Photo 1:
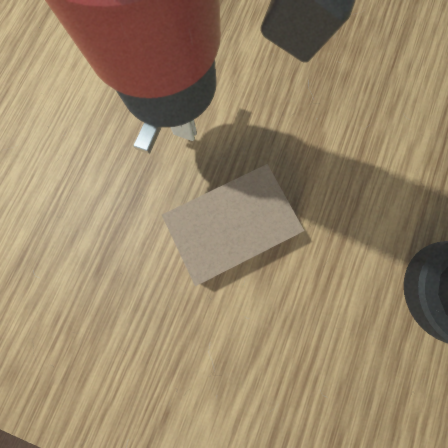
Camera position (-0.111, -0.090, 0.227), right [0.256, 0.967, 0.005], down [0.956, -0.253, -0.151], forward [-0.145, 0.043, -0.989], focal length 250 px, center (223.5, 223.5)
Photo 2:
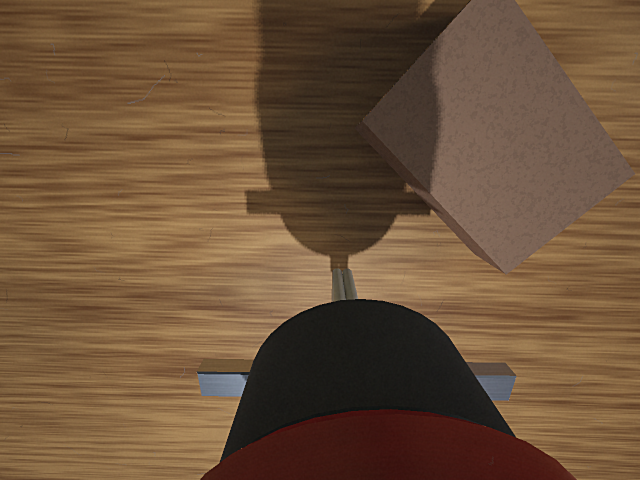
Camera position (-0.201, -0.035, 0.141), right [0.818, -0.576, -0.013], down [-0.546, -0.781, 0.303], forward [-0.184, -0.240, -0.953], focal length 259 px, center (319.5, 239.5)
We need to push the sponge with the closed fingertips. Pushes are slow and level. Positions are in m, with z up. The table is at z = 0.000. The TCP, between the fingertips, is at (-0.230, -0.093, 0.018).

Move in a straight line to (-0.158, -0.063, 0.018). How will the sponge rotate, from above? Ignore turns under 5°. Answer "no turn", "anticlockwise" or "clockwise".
clockwise
